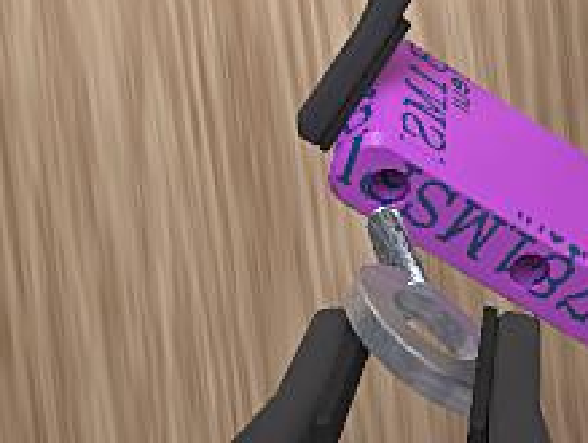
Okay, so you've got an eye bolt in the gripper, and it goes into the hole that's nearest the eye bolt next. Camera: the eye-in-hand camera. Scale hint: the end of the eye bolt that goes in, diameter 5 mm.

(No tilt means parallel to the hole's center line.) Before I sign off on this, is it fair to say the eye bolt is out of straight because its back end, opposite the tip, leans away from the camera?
No
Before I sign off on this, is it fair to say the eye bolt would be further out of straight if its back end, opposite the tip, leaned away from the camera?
No
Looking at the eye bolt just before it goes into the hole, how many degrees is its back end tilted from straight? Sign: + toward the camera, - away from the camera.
+12°
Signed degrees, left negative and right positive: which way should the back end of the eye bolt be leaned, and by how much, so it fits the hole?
-14°
